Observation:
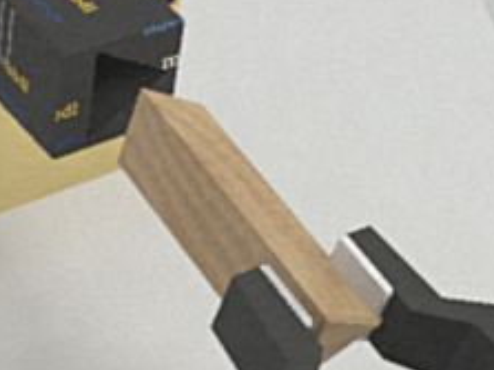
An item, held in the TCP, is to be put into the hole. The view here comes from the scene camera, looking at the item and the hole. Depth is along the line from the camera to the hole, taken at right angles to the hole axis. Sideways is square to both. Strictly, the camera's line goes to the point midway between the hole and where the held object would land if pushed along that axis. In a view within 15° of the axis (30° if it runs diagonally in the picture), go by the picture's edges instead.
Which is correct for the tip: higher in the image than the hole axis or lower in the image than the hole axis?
higher
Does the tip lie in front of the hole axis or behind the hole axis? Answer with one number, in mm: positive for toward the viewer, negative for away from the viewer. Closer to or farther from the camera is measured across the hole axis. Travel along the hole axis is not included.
-0.8
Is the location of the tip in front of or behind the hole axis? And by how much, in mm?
behind, 0.8 mm
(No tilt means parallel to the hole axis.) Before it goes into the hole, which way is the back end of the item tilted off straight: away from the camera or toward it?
The back end is tilted 6° away from the camera.
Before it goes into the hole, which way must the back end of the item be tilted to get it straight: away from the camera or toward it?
The back end must be tilted 6° toward the camera.
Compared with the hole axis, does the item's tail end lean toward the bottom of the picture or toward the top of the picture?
down
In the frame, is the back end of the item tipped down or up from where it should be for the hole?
down
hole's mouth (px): (118, 89)
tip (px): (151, 115)
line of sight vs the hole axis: 52°
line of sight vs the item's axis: 60°
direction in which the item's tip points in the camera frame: [-0.47, -0.62, 0.63]
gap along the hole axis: 11.9 mm
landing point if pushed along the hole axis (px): (122, 88)
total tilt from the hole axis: 9°
